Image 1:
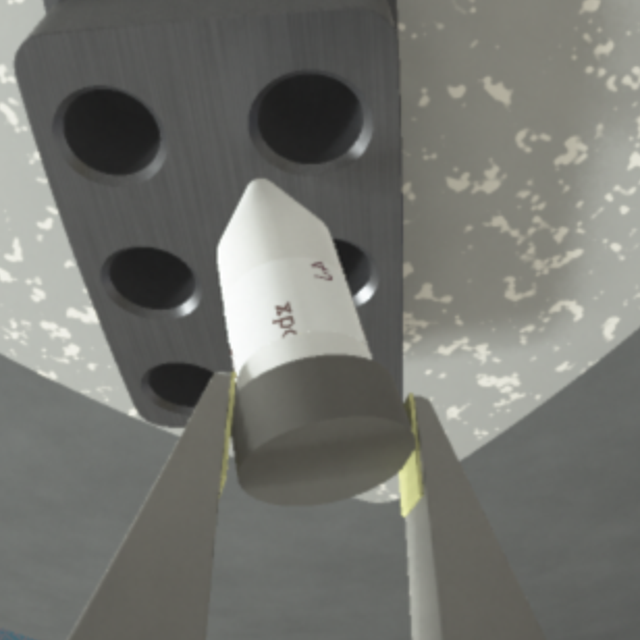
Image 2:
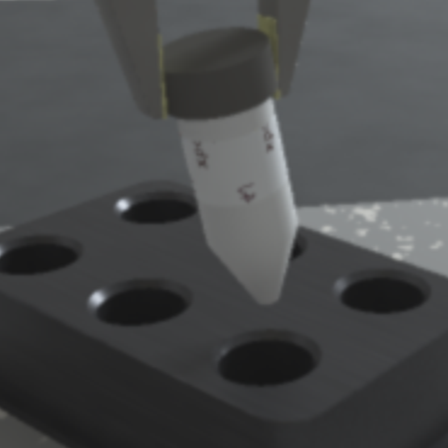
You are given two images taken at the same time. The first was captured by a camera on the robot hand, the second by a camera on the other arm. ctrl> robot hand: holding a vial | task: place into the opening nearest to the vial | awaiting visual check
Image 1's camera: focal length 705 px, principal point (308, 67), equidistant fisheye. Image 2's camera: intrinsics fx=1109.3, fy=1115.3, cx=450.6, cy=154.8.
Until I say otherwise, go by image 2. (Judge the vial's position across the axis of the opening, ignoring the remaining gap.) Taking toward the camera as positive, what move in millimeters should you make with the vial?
16.2 mm
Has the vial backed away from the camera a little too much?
Yes
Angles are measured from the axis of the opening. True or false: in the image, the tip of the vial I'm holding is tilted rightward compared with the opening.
True
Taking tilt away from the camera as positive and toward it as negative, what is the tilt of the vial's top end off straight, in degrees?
-6°
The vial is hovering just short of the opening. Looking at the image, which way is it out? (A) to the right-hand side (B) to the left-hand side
A
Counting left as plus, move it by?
0.8 mm
